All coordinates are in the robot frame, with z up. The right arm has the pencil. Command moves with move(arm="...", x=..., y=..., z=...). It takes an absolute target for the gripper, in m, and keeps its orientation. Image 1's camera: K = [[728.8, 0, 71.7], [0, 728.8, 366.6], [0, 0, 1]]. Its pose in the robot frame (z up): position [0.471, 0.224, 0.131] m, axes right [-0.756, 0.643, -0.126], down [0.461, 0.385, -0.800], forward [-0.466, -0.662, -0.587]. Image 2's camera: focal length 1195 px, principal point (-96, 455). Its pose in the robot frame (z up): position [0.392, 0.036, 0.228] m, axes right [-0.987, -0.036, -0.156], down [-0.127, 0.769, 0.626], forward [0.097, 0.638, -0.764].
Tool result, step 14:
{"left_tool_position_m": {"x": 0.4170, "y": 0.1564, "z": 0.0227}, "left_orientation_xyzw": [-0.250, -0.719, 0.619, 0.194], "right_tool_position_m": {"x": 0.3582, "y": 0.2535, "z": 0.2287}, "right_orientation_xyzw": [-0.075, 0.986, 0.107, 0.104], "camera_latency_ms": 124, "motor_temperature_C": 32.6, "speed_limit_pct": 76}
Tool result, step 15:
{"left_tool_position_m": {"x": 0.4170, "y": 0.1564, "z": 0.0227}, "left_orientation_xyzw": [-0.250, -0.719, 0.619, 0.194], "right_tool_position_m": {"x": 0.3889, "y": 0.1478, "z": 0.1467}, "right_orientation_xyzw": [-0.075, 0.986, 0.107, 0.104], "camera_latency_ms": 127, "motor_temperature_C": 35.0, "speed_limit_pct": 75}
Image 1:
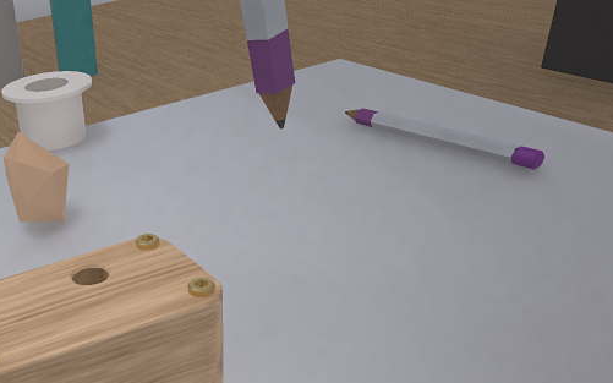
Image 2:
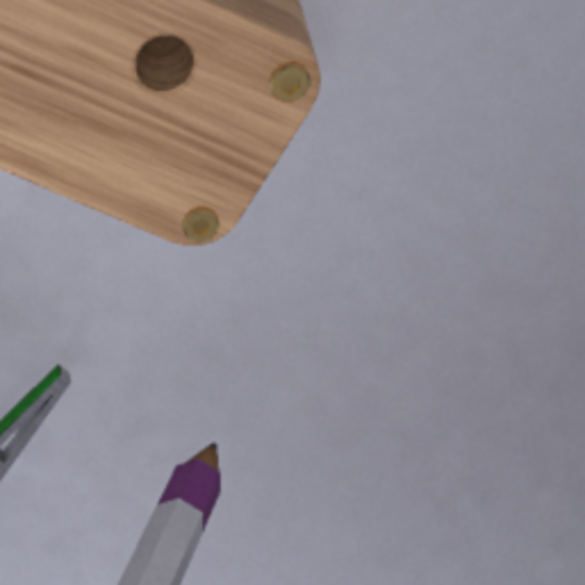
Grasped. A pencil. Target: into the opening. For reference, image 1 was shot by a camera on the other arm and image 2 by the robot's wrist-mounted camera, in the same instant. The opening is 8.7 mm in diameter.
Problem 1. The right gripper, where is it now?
{"x": 0.3889, "y": 0.1478, "z": 0.1467}
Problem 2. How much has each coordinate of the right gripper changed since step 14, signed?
{"x": 0.0307, "y": -0.1057, "z": -0.0820}
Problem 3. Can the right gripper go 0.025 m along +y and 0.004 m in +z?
move(arm="right", x=0.3889, y=0.1728, z=0.1507)
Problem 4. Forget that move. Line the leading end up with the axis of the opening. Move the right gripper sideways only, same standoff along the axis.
move(arm="right", x=0.4031, y=0.1061, z=0.1467)
